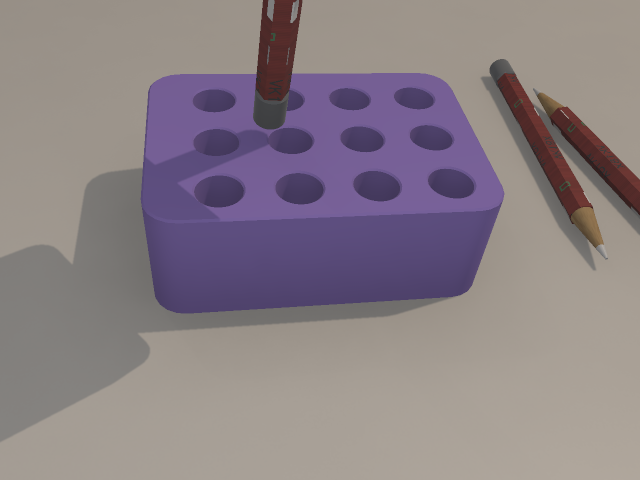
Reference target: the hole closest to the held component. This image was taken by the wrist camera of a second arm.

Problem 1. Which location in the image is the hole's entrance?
(290, 139)

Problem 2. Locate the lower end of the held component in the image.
(269, 119)

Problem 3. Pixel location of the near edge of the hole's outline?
(290, 152)

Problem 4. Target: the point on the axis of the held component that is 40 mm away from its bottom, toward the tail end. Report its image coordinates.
(280, 23)

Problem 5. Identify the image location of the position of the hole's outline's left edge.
(268, 138)

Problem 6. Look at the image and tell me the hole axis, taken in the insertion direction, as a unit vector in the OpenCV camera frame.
[-0.08, 0.71, 0.70]

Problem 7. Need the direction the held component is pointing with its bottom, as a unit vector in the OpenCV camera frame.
[-0.15, 0.53, 0.84]

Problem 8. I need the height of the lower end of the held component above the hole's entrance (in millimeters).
6.8 mm

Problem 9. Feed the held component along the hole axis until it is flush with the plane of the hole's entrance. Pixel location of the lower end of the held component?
(268, 135)

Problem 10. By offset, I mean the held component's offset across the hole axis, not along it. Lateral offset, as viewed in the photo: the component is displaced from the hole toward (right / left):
Left

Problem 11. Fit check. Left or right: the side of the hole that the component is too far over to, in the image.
Left

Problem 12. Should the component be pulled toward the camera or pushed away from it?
pulled

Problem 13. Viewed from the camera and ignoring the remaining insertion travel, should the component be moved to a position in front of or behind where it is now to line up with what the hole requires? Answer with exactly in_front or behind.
in_front

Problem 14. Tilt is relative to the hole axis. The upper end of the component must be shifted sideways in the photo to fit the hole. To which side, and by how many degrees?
Left, 3.6°

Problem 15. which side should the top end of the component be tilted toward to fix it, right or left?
left

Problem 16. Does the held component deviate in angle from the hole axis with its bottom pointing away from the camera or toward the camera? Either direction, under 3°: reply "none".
away

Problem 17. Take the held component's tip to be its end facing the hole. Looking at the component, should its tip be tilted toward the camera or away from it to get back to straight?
toward
